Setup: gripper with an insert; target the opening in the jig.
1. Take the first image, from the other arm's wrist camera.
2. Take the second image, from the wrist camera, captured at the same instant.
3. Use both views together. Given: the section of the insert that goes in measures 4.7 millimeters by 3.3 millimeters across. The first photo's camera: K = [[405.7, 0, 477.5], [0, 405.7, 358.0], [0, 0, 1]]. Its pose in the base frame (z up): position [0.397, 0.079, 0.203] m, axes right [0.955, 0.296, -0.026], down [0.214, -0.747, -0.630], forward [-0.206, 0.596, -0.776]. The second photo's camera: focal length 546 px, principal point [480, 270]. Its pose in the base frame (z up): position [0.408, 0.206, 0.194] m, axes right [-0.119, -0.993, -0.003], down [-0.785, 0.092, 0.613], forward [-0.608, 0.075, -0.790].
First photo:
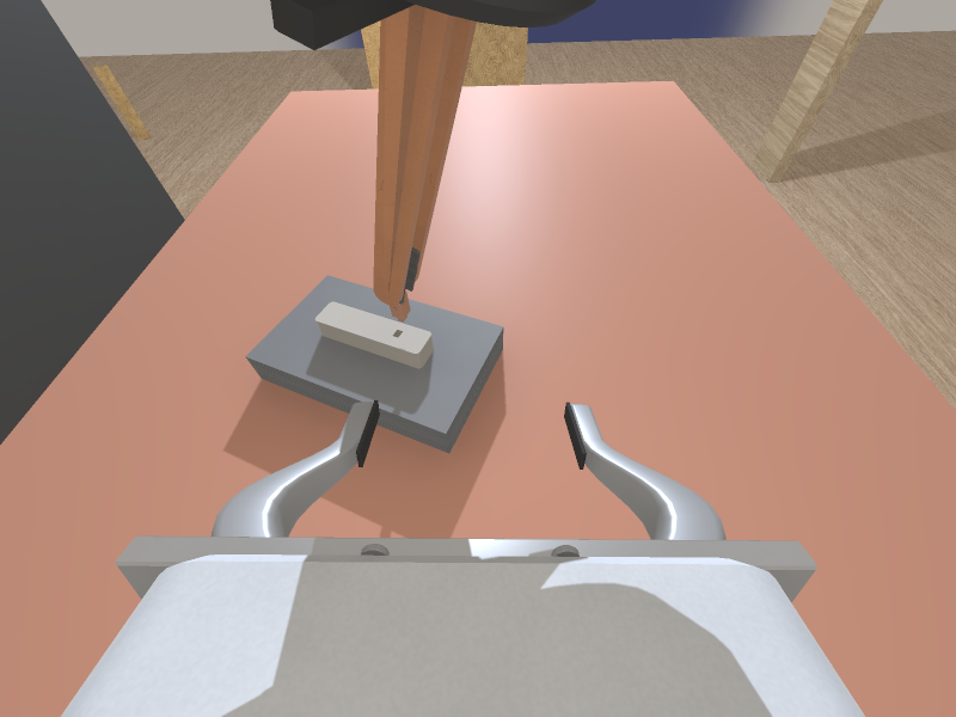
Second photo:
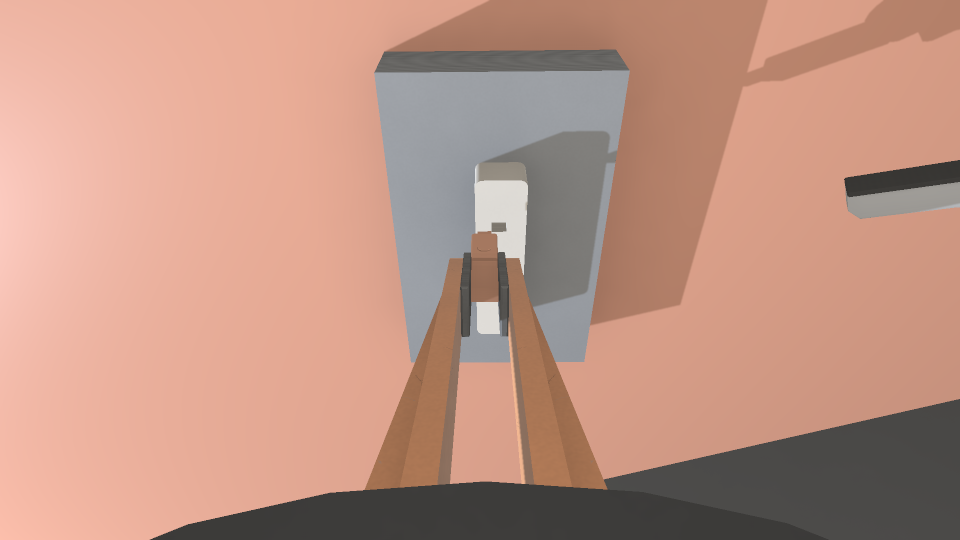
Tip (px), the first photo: [402, 318]
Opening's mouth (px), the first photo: [397, 333]
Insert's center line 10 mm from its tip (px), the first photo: [399, 305]
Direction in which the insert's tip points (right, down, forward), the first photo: [0.03, 0.63, 0.78]
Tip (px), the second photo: [484, 235]
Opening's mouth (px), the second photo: [498, 227]
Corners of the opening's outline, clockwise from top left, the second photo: [491, 222], [506, 222], [506, 231], [491, 231]
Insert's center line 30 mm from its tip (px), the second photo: [484, 293]
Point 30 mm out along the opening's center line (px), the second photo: [501, 281]
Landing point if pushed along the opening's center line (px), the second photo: [484, 222]
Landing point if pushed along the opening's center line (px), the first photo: [405, 328]
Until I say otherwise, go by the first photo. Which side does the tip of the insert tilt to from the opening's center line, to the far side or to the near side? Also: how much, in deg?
0 degrees
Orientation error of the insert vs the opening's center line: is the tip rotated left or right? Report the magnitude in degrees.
0 degrees
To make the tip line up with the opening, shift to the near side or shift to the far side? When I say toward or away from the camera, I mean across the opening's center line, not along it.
Near side
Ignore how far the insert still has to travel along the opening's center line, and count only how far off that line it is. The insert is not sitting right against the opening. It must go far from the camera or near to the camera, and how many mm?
Near to the camera, by 2.7 mm.
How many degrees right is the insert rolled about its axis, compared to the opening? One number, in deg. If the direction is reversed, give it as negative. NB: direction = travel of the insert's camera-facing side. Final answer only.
0
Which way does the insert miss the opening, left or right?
right
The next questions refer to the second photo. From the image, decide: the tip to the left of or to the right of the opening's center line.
Left
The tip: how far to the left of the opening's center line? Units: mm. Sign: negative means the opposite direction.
+5.0
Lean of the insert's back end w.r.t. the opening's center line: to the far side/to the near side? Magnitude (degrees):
0 degrees
